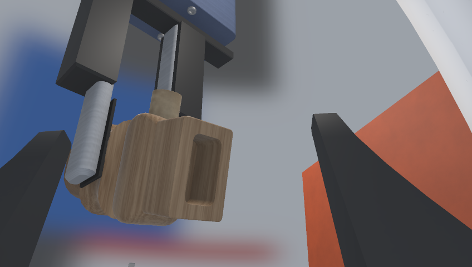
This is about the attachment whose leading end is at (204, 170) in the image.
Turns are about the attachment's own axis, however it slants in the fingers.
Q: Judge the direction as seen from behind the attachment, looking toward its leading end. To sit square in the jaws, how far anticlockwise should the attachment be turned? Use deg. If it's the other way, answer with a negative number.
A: +7.0

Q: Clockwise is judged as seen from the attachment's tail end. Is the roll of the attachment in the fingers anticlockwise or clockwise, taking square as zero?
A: clockwise
